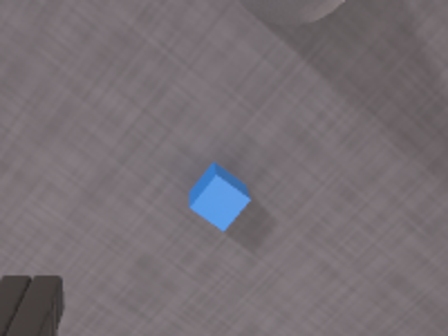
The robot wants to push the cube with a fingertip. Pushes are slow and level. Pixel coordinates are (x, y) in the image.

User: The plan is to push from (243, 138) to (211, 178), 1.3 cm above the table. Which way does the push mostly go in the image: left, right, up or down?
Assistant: down

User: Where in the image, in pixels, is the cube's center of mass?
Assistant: (218, 196)

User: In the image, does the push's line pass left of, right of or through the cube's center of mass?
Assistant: Left of it

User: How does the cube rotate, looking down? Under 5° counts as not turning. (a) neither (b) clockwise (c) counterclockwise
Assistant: c
